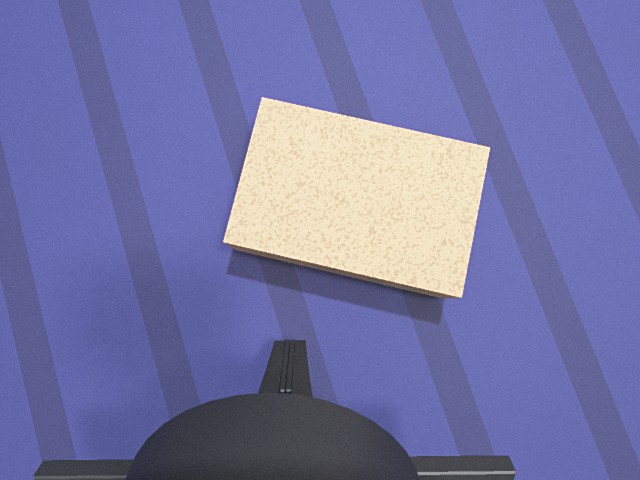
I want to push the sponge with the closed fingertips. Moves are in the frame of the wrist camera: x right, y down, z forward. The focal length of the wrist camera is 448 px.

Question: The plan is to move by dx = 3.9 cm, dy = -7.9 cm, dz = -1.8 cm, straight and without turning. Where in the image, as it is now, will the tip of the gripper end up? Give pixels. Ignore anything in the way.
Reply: [388, 152]

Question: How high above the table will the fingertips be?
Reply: 4.1 cm

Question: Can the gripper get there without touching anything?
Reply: No.

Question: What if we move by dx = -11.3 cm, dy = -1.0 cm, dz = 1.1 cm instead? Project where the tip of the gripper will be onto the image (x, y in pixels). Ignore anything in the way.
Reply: [42, 317]
